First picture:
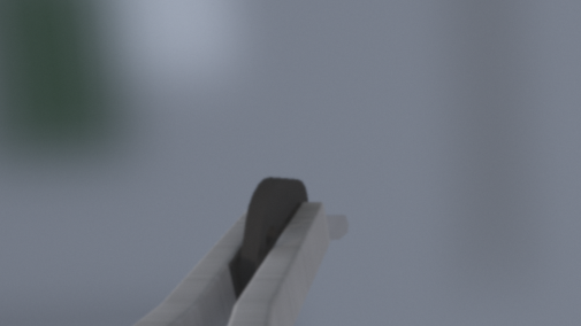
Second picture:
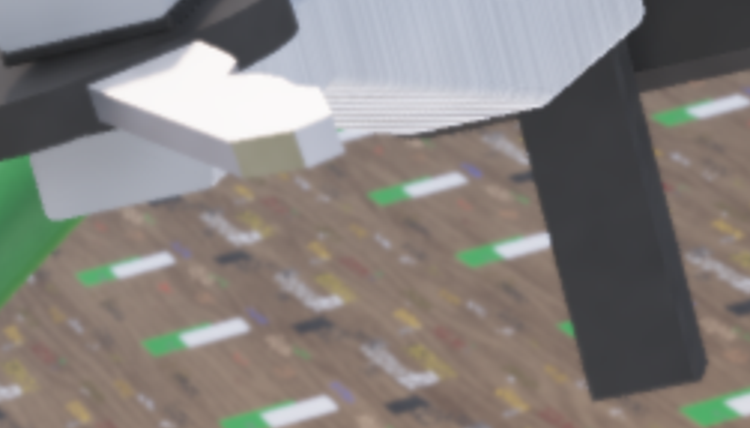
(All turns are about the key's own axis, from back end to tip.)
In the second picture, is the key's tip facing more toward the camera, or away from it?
toward
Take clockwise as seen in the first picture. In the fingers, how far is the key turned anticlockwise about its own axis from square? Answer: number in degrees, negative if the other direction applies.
-4.1
